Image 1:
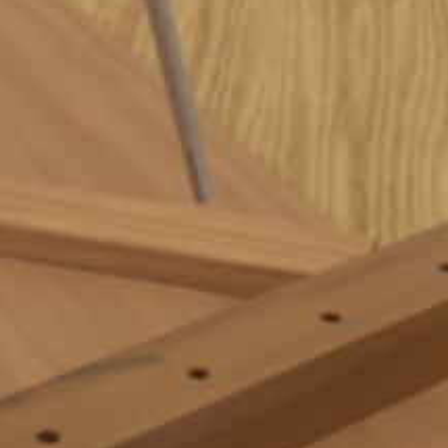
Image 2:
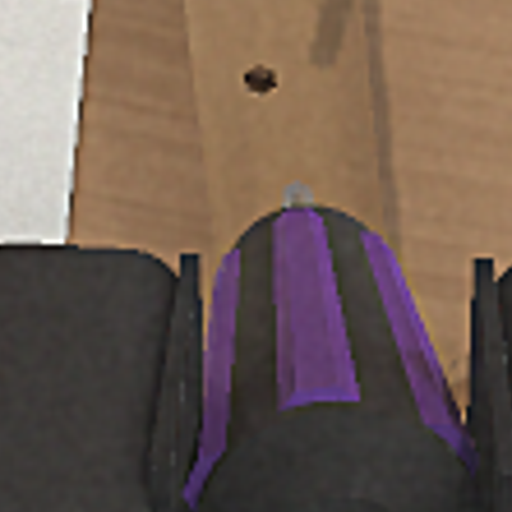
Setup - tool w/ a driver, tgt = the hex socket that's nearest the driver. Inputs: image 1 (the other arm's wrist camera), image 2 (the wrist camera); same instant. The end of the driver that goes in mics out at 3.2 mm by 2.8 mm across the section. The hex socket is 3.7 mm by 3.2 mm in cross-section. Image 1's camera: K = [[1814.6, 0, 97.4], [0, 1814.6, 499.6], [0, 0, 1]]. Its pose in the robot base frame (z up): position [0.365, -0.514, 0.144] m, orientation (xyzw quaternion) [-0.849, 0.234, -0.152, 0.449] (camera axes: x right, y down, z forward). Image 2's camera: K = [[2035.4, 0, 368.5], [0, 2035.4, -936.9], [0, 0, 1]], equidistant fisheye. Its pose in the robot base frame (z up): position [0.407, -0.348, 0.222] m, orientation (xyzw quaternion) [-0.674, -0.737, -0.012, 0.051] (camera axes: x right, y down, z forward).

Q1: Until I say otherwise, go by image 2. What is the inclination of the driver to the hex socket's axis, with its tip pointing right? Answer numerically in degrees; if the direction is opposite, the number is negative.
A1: 0
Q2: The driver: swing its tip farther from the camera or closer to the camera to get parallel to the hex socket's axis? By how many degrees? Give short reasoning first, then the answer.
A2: Tip at (297, 196)
50 mm back along its center line: (307, 280)
If it were straight, that would be at (337, 497)
The difference has a component of 194.3 px closer to the camera
At about 10.51 px/mm, that's 194.3 / 10.51 = 18.5 mm
Its back end leans asin(18.5 / 50) = 22° that way, so its tip points farther from the camera
Answer: 22° closer
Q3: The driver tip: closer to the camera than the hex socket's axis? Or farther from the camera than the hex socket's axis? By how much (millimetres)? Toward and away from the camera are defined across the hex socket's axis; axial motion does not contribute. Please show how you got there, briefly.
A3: Image 2: tip at (297, 196), hex socket at (260, 81)
Image 1: tip at (204, 197), hex socket at (199, 373)
Let g be the gap along the axis, d the offset away from image 2's camera, and s the offset to the right in image 2
s ≈ 2.4 mm
In image 2 it looks 11.9 mm out along the axis: 0.44 g + 0.9 d - 0.01 s = 11.9
In image 1 it looks 23.9 mm out along the axis: 0.87 g + 0.36 d + 0.33 s = 23.9
Solving: g = 26.4 mm, d = 0.3 mm
Answer: 0.3 mm farther
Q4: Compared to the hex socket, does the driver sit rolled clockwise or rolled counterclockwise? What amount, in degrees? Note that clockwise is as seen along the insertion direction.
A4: Can't tell exactly from this view: somewhere between 13° clockwise and 16° counterclockwise. I'd look again from closer, or from another side.
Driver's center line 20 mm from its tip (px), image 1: (175, 79)
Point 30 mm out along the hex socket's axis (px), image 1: (216, 179)
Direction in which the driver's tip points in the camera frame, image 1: [0.23, 0.65, 0.73]
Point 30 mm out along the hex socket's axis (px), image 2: (273, 212)
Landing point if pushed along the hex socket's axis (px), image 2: (282, 82)
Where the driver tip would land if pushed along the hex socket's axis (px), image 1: (189, 365)
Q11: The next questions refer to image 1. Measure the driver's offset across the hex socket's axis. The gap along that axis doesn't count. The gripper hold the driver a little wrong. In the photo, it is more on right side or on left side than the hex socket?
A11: Left side
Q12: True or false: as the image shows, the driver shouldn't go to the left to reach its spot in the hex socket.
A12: True
